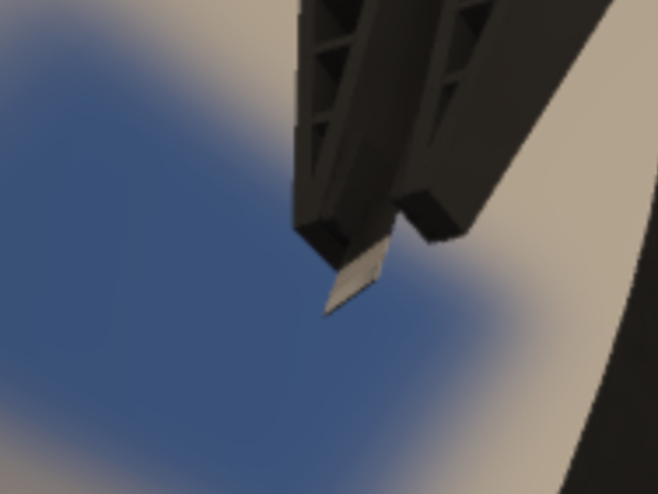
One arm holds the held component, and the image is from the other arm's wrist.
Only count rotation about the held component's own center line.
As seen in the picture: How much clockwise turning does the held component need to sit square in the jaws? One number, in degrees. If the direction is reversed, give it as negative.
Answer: 18

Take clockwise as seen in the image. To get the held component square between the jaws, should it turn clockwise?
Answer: Yes

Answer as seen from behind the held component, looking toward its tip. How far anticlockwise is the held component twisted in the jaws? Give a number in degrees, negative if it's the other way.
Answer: -18

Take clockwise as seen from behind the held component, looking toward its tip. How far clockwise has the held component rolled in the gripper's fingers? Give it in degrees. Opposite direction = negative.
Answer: 18
